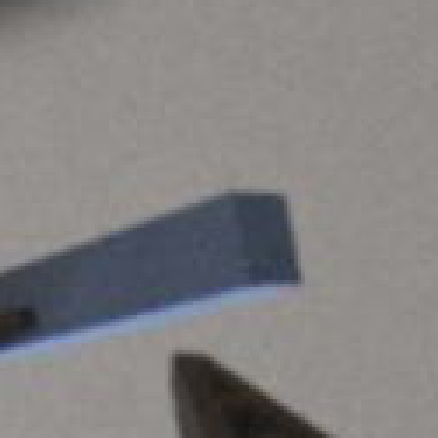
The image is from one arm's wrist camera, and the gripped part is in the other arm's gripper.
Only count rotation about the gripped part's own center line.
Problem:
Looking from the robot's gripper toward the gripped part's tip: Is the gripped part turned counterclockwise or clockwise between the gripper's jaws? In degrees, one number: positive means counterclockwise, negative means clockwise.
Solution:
16
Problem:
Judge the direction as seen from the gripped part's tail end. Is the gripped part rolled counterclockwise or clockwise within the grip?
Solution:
counterclockwise
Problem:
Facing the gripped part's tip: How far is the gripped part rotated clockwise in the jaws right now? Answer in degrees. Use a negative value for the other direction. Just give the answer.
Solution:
16
